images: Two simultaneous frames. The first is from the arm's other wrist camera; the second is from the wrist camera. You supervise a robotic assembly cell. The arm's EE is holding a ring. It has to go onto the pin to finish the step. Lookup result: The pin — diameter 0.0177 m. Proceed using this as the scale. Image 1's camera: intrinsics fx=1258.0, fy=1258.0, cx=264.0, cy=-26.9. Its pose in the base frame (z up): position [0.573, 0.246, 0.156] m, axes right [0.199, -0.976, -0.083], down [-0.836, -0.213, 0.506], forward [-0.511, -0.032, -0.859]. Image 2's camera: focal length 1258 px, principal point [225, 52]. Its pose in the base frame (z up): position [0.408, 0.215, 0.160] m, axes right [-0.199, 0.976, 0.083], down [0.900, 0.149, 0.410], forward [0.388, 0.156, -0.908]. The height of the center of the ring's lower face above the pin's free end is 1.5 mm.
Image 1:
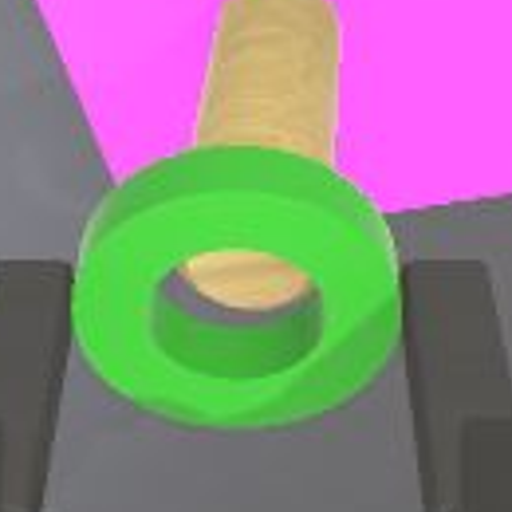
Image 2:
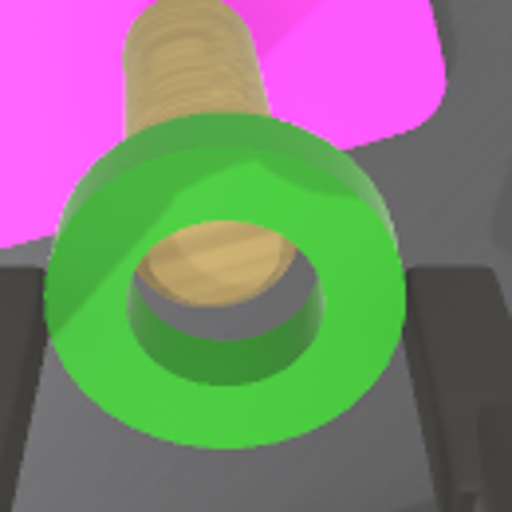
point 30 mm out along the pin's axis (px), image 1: [216, 500]
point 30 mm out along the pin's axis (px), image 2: [243, 456]
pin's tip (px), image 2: [214, 247]
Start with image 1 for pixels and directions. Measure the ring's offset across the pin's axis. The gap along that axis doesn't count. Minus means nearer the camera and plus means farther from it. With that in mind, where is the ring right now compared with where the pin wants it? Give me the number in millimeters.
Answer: -0.9 mm
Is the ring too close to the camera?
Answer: Yes.
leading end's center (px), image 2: [225, 263]
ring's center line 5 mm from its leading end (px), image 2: [225, 292]
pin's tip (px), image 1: [247, 264]
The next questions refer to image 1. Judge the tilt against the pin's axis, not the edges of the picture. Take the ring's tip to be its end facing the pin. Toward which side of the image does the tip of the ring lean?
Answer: Left
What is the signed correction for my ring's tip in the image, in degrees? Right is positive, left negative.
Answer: 5°
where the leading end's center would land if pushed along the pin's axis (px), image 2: [223, 254]
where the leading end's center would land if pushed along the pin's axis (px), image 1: [239, 257]
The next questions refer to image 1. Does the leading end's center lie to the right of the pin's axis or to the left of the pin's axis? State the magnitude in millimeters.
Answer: left, 1.0 mm
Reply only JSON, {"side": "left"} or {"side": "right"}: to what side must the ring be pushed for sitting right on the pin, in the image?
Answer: {"side": "right"}
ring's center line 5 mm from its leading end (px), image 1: [237, 301]
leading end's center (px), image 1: [238, 267]
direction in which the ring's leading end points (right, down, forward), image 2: [0.00, -0.40, 0.91]
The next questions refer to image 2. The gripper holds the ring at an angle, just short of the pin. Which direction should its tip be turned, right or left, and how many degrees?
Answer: Left, 5 degrees
